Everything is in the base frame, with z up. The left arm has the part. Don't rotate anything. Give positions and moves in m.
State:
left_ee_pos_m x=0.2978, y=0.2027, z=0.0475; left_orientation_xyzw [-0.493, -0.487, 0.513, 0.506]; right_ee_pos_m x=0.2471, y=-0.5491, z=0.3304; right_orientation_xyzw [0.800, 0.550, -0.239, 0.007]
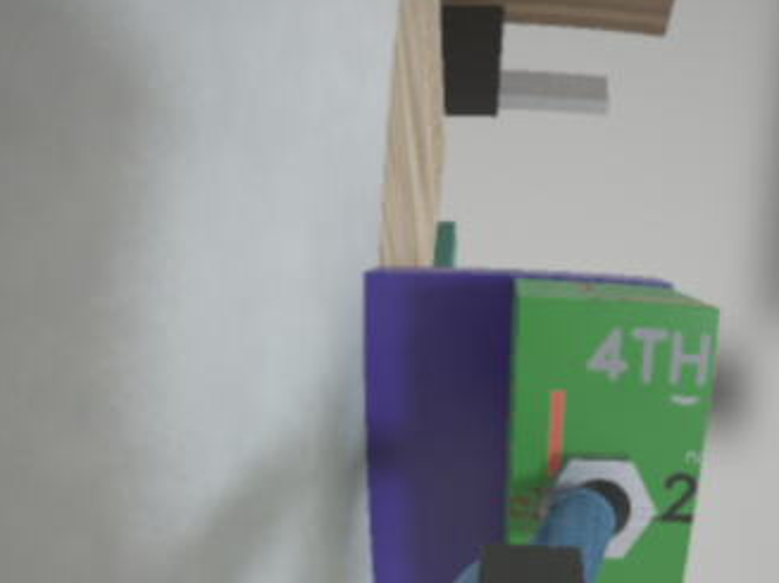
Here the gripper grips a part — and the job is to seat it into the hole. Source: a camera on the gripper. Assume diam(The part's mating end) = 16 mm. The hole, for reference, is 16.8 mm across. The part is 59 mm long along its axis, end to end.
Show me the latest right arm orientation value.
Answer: [0.800, 0.550, -0.239, 0.007]
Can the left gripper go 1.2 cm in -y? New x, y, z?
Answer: x=0.2978, y=0.1907, z=0.0475
